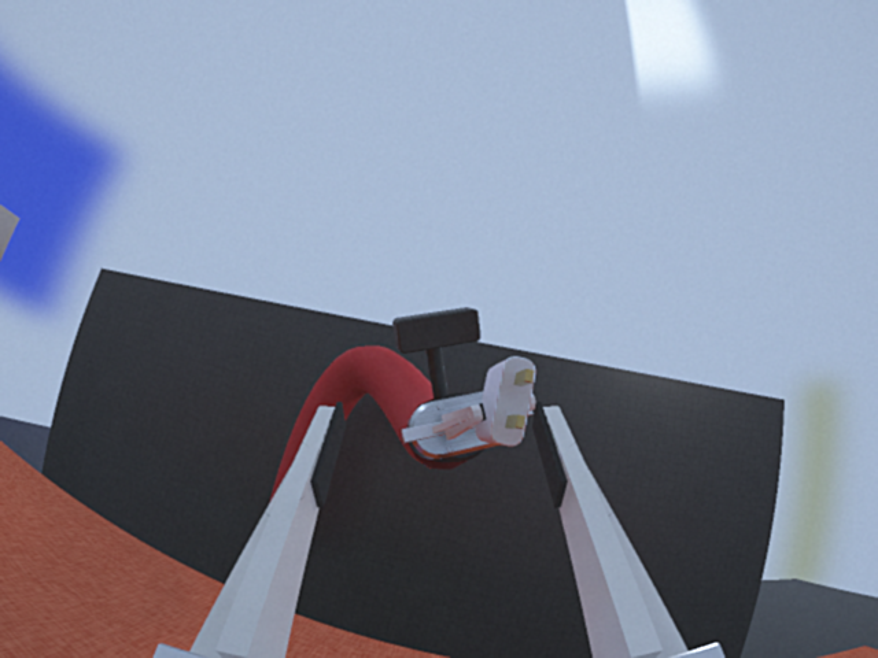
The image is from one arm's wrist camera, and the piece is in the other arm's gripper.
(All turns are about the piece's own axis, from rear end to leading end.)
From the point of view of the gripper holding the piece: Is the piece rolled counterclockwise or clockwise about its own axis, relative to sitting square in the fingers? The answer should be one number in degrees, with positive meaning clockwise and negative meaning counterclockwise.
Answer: -25

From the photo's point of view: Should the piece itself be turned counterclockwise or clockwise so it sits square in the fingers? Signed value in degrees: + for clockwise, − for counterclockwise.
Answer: -25
